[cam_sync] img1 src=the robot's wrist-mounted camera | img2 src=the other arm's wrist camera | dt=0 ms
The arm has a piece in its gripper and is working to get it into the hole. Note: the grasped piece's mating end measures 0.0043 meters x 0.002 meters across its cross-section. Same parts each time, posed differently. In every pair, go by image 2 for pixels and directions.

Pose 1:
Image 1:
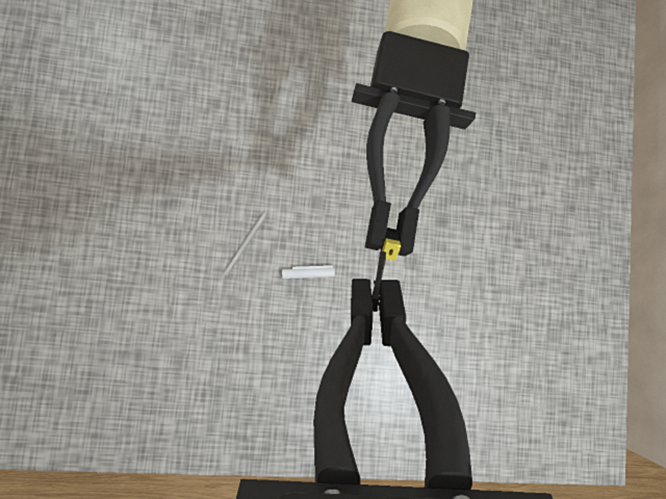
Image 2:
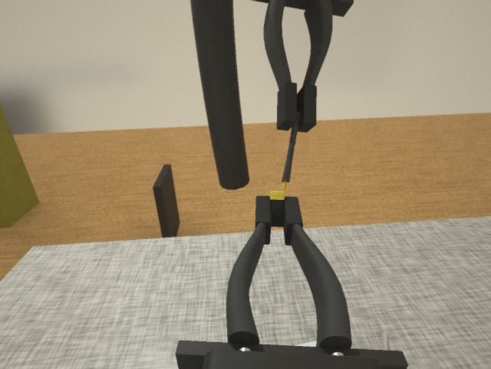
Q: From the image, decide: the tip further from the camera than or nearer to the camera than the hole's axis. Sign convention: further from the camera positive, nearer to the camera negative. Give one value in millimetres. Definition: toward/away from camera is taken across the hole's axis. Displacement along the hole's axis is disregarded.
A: 1.0
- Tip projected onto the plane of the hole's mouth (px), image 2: x=284, y=192

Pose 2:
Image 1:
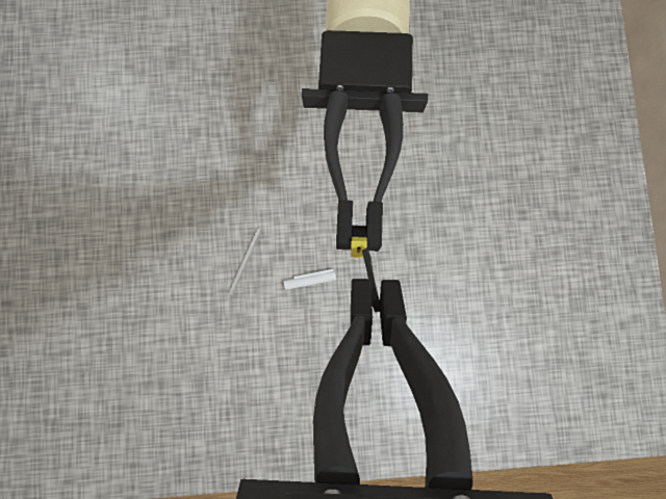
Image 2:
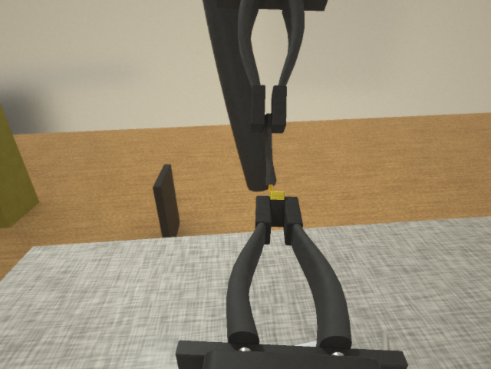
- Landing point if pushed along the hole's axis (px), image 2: x=270, y=191

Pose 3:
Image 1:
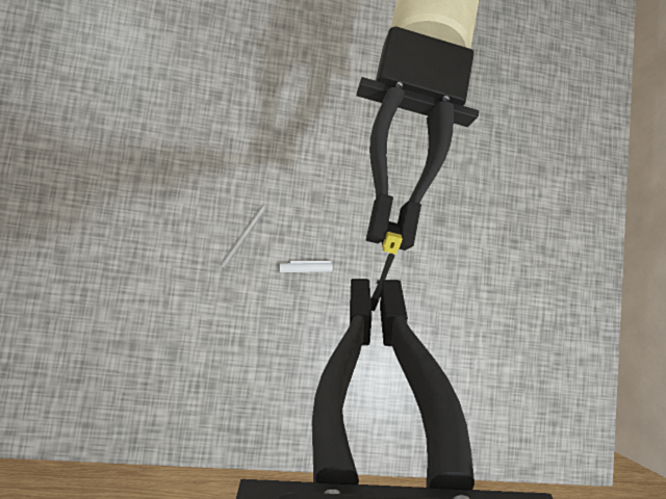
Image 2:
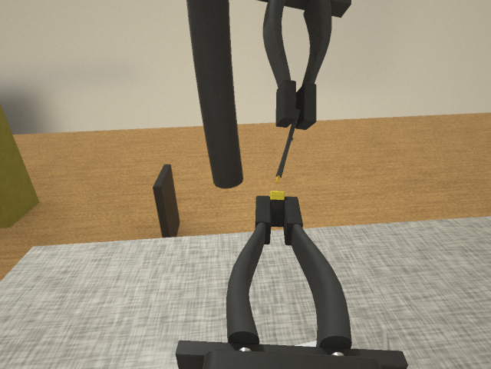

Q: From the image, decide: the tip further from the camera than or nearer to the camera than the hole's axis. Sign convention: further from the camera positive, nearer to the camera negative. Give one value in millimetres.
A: 3.5
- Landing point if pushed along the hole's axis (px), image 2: x=276, y=192
